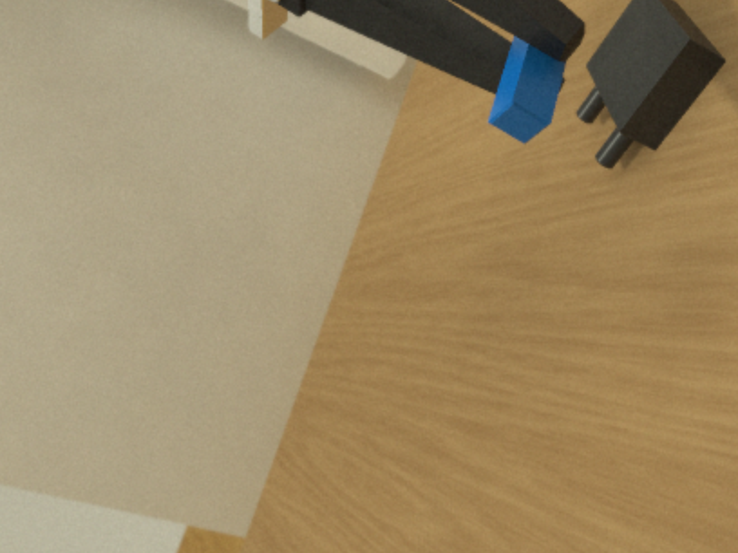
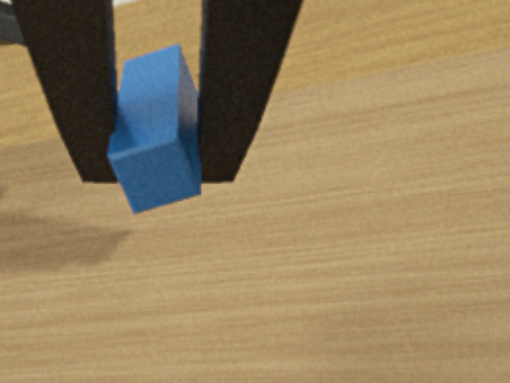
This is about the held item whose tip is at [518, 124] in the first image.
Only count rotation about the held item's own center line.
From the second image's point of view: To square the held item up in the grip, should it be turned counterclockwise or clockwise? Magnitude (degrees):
Clockwise, 20°

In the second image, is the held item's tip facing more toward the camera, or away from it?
Away

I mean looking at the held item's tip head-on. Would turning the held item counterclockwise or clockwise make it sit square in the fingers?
Counterclockwise

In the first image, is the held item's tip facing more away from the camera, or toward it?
Toward
